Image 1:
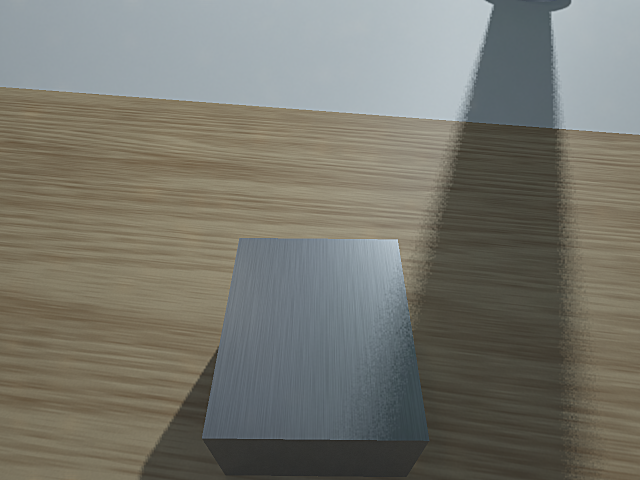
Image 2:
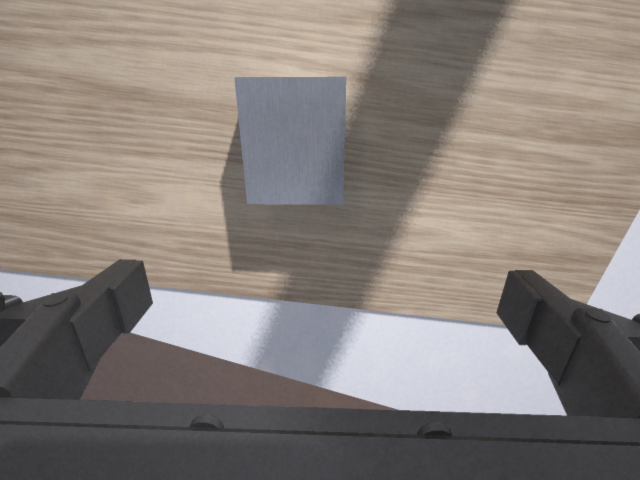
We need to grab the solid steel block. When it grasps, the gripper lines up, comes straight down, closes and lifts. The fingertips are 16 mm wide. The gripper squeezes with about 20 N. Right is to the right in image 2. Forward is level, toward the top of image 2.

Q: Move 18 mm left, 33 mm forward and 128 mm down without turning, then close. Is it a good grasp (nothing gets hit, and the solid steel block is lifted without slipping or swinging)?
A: Yes

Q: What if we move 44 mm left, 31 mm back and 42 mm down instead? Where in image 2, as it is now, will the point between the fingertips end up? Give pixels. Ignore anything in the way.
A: (228, 291)

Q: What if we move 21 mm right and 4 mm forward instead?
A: (396, 277)
